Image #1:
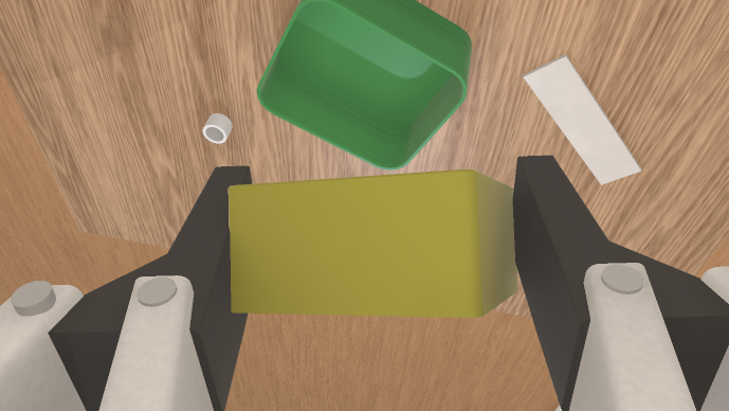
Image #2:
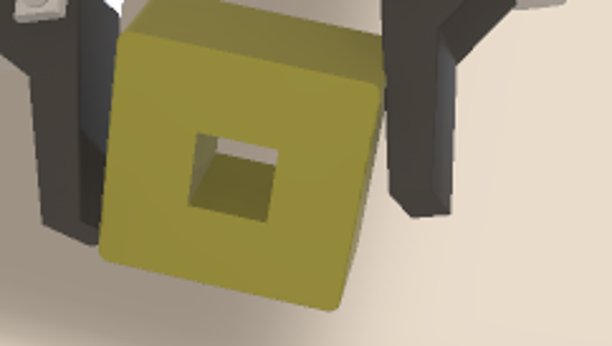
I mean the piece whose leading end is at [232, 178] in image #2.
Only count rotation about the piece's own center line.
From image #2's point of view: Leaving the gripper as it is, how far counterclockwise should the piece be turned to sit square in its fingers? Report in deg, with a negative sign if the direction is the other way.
20

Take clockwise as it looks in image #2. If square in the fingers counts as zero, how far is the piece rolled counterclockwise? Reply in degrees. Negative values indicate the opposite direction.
-20
